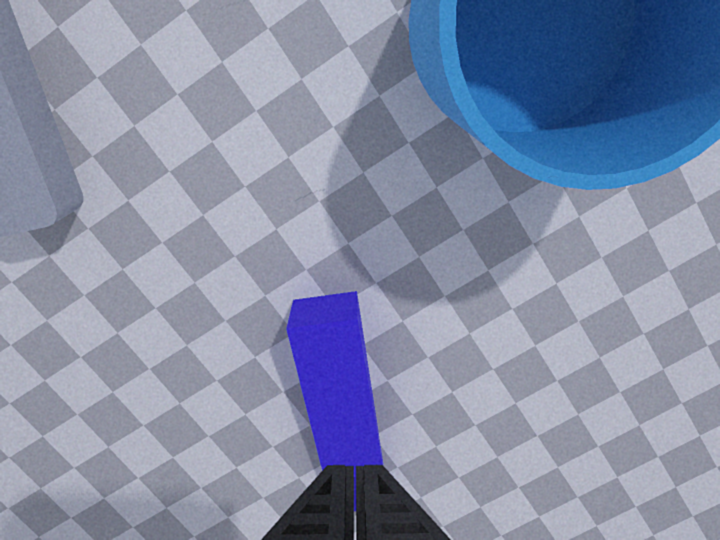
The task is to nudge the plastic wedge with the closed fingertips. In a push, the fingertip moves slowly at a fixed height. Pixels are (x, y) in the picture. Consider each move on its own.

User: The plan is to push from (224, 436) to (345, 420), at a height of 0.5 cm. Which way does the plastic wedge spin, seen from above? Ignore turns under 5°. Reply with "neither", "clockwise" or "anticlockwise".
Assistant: anticlockwise

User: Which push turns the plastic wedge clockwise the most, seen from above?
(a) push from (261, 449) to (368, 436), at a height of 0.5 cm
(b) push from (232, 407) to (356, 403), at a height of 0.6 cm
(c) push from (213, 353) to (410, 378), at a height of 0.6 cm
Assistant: (c)

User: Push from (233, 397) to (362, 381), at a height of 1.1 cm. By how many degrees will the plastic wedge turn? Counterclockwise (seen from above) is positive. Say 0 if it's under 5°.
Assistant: -26

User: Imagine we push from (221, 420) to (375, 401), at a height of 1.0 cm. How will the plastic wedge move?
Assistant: It slides, and turns counterclockwise by about 40° (seen from above).

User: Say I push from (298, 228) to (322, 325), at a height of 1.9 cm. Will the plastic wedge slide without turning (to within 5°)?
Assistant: Yes.

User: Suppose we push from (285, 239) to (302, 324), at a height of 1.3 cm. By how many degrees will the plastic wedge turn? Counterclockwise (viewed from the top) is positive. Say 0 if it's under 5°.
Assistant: 0

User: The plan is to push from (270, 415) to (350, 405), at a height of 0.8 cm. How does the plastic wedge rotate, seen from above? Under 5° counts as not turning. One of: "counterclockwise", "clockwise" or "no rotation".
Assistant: counterclockwise

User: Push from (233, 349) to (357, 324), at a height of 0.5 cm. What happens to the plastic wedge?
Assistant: It slides, and turns clockwise by about 35° (seen from above).

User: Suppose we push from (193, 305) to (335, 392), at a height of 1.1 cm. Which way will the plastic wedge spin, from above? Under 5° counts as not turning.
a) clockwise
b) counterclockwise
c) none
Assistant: a

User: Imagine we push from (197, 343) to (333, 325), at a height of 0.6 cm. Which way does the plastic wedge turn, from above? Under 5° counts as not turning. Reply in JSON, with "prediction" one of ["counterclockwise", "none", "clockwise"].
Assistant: {"prediction": "clockwise"}
